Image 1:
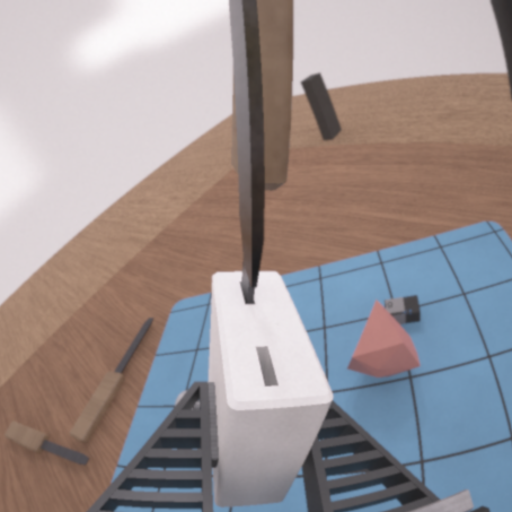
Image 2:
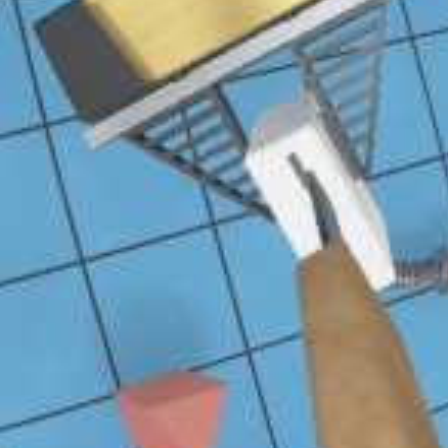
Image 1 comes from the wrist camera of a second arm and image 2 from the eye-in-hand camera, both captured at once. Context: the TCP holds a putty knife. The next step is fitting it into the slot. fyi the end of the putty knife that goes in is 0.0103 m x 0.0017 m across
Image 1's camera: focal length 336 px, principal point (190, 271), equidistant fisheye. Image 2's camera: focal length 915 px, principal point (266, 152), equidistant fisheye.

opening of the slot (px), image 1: (266, 365)
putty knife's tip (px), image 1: (250, 275)
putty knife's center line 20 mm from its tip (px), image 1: (249, 142)
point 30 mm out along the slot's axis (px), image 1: (288, 215)
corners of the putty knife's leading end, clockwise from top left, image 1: (243, 265), (249, 265), (257, 287), (251, 287)
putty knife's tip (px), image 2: (317, 181)
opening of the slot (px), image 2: (300, 172)
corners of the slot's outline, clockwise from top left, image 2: (285, 156), (294, 151), (316, 188), (306, 193)
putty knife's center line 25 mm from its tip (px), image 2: (326, 213)
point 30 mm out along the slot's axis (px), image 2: (299, 211)
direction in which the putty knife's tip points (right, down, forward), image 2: [-0.01, -0.23, 0.97]
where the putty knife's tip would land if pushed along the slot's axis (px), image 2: (317, 157)
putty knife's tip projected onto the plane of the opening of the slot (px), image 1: (239, 371)
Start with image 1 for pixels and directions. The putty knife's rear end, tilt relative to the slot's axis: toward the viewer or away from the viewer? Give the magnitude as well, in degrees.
toward, 1°
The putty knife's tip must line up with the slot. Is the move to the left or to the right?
right
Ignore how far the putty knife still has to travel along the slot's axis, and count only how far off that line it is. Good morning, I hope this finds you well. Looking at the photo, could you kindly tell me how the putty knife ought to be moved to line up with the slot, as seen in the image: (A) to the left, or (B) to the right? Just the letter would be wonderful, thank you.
B
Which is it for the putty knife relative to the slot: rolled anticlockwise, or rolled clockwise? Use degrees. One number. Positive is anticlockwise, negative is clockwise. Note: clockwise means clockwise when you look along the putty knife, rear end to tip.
+1
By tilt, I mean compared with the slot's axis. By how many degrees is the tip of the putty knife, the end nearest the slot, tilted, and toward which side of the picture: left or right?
4° to the right
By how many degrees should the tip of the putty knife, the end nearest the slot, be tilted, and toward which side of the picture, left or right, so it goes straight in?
4° to the left
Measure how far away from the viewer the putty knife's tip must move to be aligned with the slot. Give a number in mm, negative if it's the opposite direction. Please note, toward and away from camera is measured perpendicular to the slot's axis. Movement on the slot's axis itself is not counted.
+2.9
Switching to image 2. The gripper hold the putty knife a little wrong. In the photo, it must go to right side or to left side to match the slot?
Left side
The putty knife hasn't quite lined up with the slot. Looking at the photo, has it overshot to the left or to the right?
It has overshot to the right.
